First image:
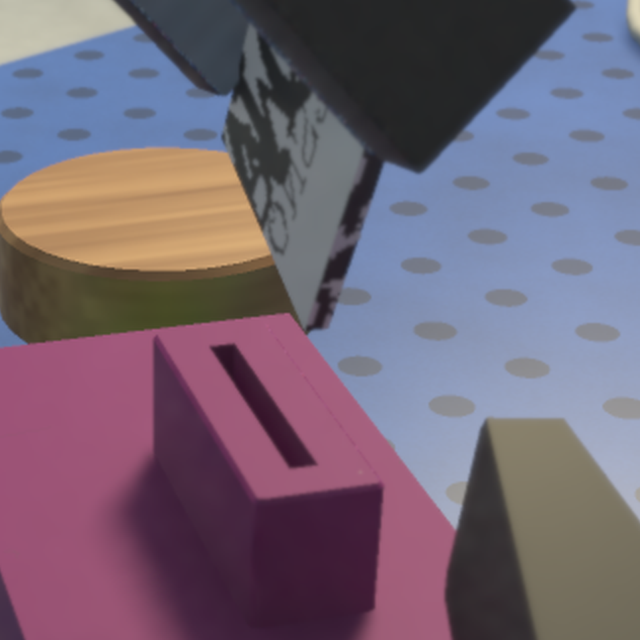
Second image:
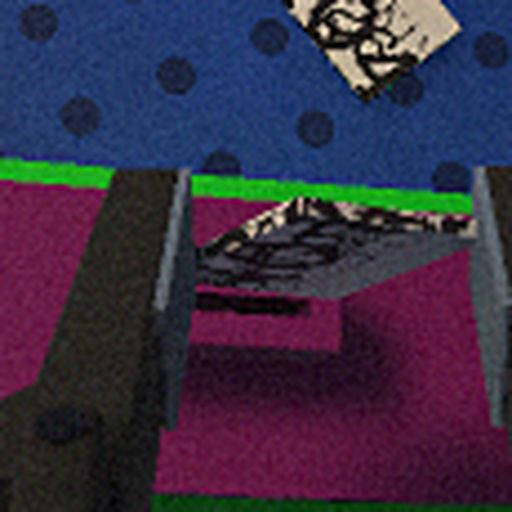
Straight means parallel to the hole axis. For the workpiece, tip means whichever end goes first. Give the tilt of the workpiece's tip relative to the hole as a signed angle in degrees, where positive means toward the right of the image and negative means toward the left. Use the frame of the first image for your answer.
-11°
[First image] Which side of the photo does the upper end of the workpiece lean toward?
The right.
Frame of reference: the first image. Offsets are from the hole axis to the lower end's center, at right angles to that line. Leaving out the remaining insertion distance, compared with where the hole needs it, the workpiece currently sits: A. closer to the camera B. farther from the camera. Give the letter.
A
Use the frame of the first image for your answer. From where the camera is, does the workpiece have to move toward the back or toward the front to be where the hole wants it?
back
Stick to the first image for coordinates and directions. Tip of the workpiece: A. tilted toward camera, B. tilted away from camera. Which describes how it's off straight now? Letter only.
B
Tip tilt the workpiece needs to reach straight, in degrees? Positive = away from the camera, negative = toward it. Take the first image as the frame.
-18°
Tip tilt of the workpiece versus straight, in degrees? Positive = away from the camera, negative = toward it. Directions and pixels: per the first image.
+18°
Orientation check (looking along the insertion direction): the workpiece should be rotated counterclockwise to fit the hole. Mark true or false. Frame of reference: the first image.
False
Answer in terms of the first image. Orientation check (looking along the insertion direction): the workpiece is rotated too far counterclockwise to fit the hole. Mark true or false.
True
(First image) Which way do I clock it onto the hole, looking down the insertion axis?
Clockwise
